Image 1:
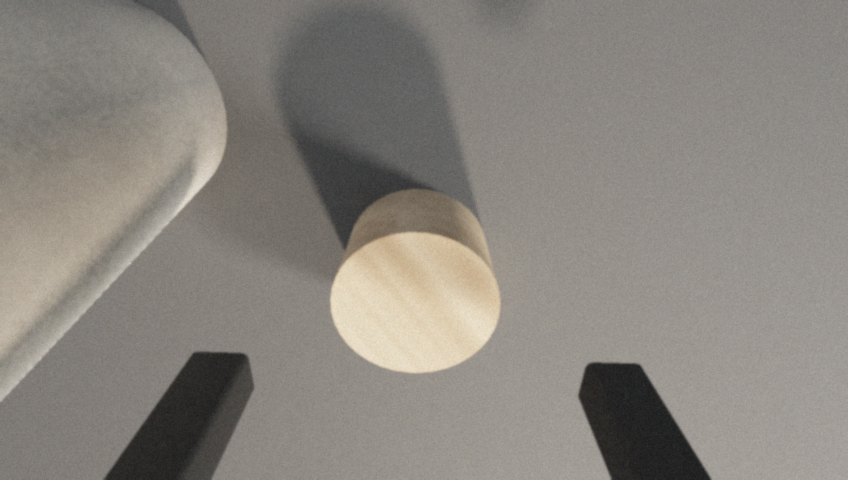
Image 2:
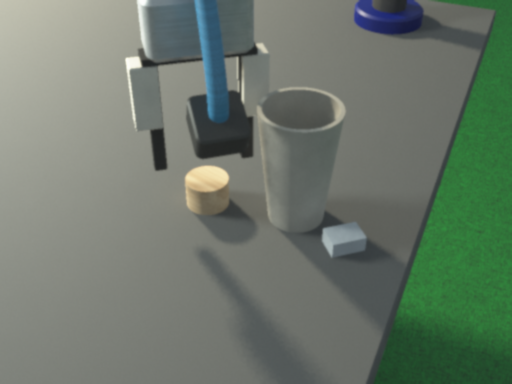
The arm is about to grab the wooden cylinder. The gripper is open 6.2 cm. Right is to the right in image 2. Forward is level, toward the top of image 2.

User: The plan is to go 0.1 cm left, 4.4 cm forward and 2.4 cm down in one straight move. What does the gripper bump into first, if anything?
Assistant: Nothing
